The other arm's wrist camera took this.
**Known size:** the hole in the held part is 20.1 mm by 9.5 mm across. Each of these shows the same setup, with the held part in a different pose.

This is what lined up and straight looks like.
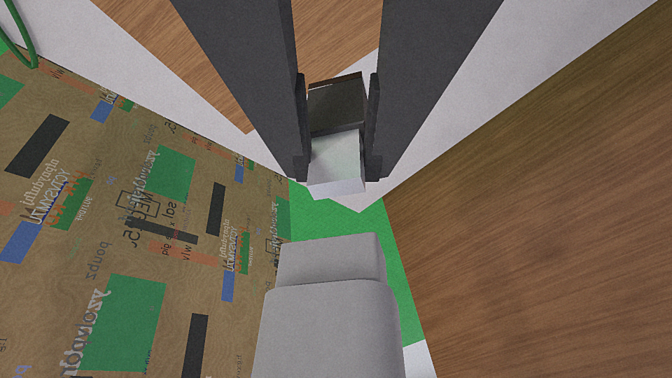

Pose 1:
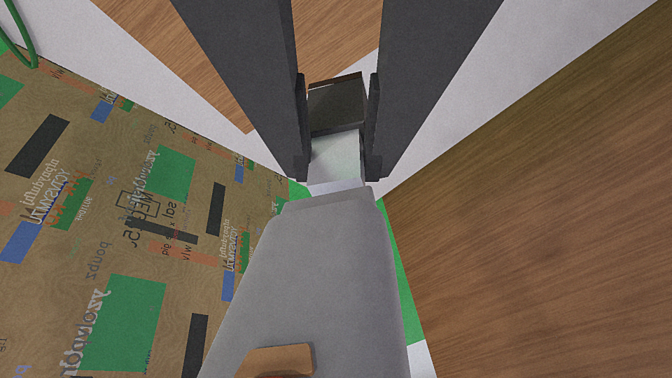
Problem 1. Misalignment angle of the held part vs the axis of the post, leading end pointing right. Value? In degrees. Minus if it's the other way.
3
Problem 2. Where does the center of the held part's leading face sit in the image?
(333, 216)

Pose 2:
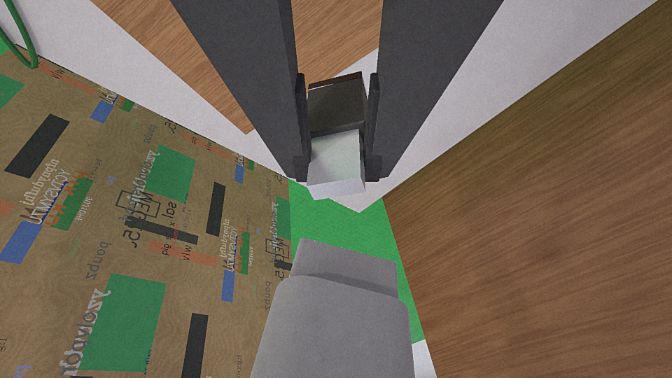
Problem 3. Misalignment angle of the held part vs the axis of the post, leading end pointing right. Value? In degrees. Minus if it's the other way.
4
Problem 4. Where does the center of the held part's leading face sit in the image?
(341, 267)

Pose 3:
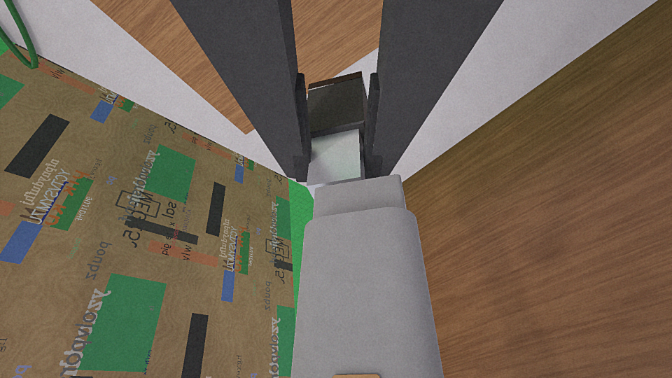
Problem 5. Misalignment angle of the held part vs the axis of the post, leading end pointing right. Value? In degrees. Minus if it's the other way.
0
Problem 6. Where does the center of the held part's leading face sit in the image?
(361, 196)
